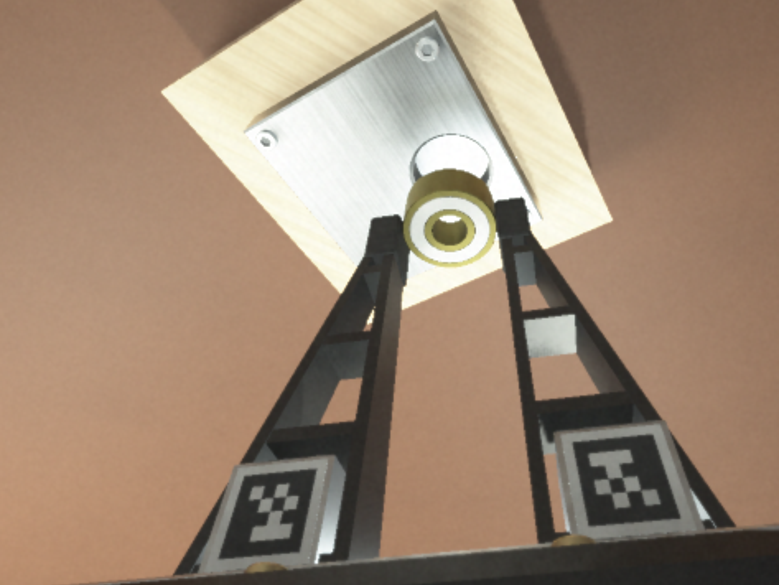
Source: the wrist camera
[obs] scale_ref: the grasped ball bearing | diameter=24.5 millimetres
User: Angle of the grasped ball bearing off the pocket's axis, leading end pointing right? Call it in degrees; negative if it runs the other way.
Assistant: 0
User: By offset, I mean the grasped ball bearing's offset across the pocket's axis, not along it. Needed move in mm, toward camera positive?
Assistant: -3.0 mm
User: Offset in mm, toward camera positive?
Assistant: 3.0 mm
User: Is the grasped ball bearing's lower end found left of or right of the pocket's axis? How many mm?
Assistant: left, 0.2 mm
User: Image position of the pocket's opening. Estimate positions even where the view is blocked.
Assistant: [451, 173]
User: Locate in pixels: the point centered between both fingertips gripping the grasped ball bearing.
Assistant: [450, 225]
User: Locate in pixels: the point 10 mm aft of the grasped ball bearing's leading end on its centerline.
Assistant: [449, 227]
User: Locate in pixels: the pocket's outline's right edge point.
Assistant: [490, 174]
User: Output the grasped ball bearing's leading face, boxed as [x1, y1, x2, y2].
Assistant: [406, 168, 494, 243]
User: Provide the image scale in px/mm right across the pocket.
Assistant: 3.1
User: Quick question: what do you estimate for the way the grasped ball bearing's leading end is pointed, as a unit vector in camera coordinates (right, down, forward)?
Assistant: [-0.01, -0.56, 0.83]
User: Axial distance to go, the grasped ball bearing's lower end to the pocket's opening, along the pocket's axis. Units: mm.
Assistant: 25.8 mm
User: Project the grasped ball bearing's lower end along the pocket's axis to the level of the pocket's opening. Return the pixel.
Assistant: [451, 164]
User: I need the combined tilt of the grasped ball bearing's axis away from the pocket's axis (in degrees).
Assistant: 0°
